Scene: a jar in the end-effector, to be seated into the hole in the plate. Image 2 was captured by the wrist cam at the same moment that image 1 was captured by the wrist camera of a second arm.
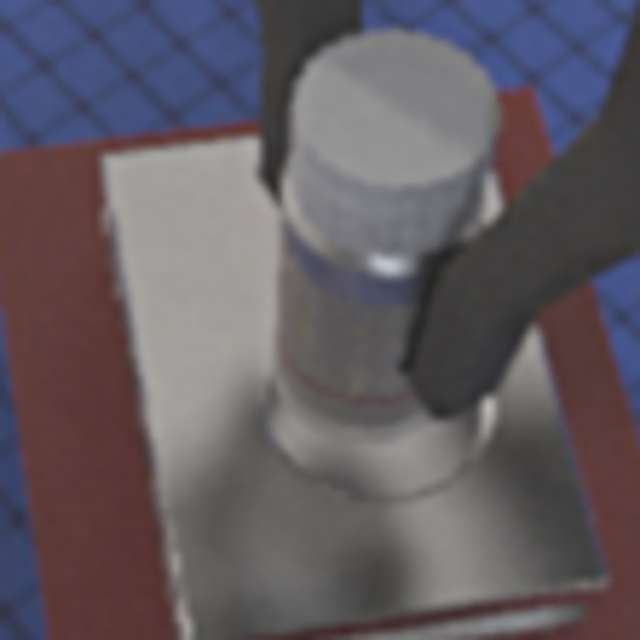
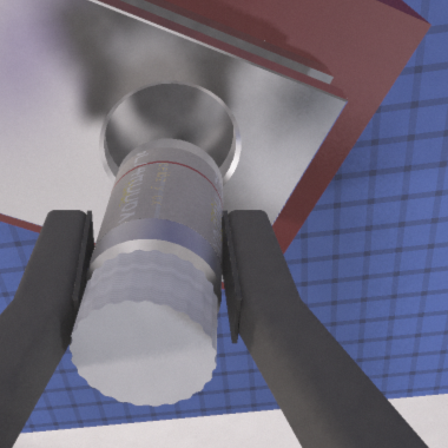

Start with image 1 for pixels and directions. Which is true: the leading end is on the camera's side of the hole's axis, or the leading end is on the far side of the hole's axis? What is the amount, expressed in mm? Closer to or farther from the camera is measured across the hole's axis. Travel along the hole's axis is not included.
Camera's side, 2.6 mm
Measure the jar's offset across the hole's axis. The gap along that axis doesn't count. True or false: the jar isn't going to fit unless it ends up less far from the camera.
False
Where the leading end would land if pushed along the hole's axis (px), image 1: (353, 407)
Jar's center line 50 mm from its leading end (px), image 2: (143, 347)
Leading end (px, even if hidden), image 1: (360, 377)
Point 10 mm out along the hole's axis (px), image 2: (170, 171)
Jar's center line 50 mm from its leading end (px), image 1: (394, 118)
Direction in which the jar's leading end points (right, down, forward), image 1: [0.00, 0.50, 0.87]
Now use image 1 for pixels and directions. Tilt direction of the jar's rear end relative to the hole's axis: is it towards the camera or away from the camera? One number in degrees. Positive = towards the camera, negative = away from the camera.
-4.6
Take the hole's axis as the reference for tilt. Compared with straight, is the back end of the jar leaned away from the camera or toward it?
Away from the camera
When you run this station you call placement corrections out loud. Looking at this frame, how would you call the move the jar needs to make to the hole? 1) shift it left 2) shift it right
2
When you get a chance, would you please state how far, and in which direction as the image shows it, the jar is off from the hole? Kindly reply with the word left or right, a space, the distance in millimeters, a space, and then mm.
left 2.7 mm
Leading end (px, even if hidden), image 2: (170, 183)
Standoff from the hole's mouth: 8.7 mm
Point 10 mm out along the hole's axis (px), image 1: (386, 360)
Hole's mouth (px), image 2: (169, 148)
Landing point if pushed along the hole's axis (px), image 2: (169, 163)
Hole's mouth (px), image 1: (377, 395)
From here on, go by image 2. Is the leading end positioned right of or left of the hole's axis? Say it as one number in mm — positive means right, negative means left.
-0.2
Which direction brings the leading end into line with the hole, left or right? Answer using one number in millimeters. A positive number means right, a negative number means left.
0.2
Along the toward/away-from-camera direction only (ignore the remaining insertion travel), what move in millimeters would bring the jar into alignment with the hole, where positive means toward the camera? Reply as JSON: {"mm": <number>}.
{"mm": 3.7}
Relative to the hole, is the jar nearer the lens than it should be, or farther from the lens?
Farther
